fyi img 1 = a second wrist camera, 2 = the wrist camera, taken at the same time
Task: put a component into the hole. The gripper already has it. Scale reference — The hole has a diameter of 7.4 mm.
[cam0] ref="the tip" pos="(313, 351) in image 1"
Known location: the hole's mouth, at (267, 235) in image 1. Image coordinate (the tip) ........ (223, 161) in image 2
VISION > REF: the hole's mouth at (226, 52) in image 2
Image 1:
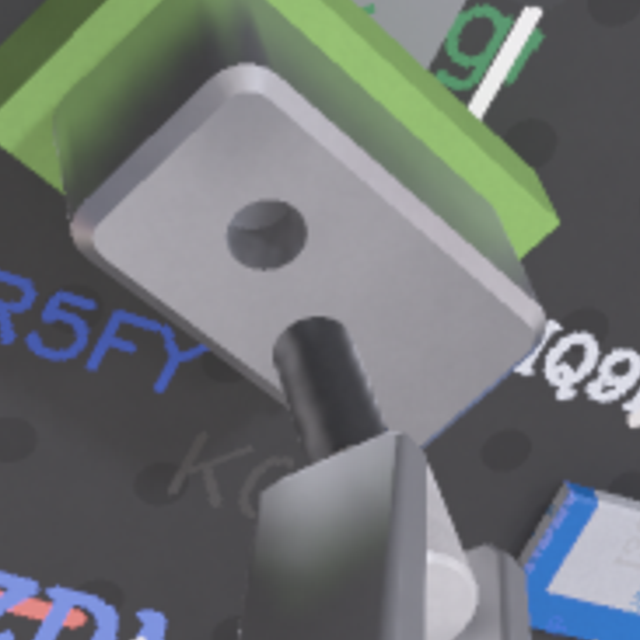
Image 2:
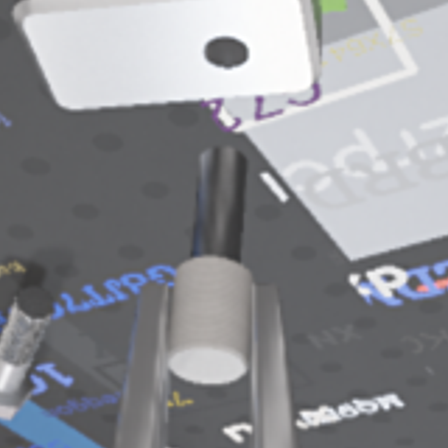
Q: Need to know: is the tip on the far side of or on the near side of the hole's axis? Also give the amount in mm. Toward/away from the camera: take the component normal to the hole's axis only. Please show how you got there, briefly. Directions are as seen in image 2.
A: Image 2: tip at (223, 161), hole at (226, 52)
Image 1: tip at (313, 351), hole at (267, 235)
Let g be the gap along the axis, d the offset away from image 2's camera, and s the offset to the right in image 2
s ≈ 0.2 mm
In image 2 it looks 15.2 mm out along the axis: 0.73 g + 0.68 d = 15.2
In image 1 it looks 0.8 mm across the axis (right is positive): 0.95 d - 0.31 s = 0.8
Solving: g = 20.0 mm, d = 0.9 mm
Final answer: 0.9 mm to the far side

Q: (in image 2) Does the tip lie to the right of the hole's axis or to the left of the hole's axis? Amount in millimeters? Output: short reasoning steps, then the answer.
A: Tip at (223, 161), hole at (226, 52)
Gap along the axis ≈ 19.9 mm
Pushed straight in, it lands at (227, 56)
Its miss has a component of 1.1 px right
Scale that way ≈ 6.64 px/mm
Offset = 1.1 / 6.64 = 0.2 mm
Final answer: 0.2 mm right
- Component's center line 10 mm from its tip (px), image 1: (339, 422)
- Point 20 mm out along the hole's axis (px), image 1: (306, 358)
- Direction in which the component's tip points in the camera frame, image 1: [-0.29, -0.66, 0.69]
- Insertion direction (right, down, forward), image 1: [-0.26, -0.64, 0.72]
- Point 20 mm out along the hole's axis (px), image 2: (222, 158)
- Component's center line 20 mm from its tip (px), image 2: (213, 280)
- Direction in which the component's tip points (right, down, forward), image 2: [0.03, -0.88, 0.47]
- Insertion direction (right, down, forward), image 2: [0.00, -0.88, 0.48]
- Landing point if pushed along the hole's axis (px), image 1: (274, 229)
